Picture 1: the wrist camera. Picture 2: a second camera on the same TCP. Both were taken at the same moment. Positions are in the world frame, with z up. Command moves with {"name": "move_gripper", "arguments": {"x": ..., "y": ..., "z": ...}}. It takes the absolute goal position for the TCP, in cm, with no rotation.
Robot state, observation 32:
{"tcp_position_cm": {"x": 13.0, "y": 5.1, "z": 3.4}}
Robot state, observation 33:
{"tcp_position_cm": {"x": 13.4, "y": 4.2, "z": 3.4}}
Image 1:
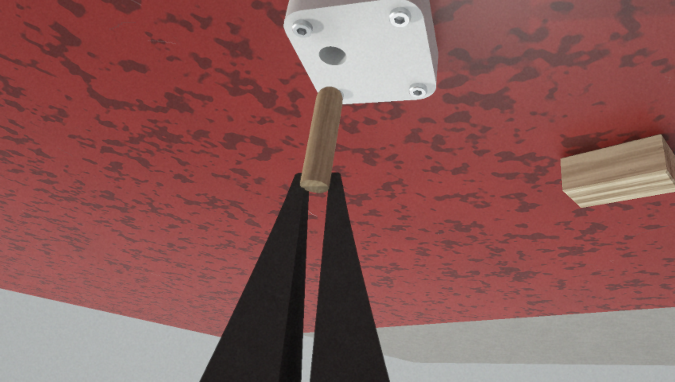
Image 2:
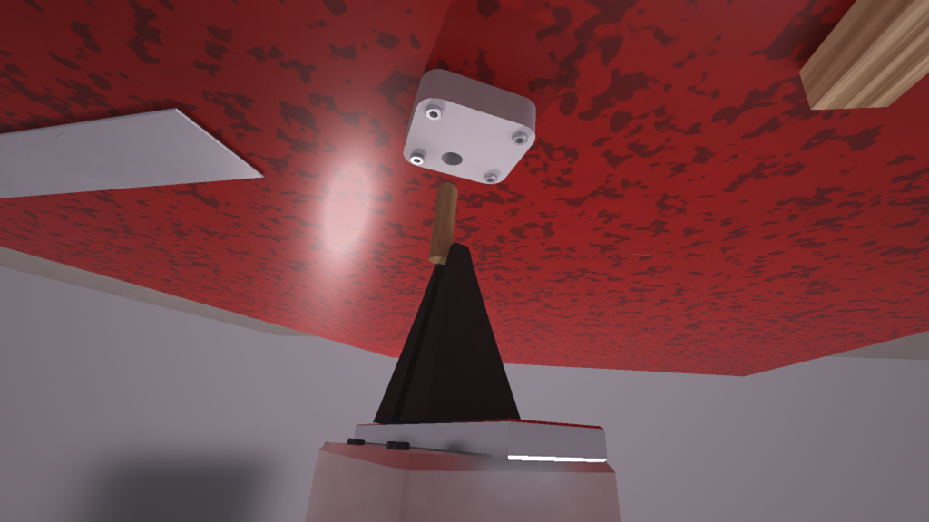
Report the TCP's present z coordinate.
3.4 cm
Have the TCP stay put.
{"name": "move_gripper", "arguments": {"x": 13.4, "y": 4.2, "z": 3.4}}
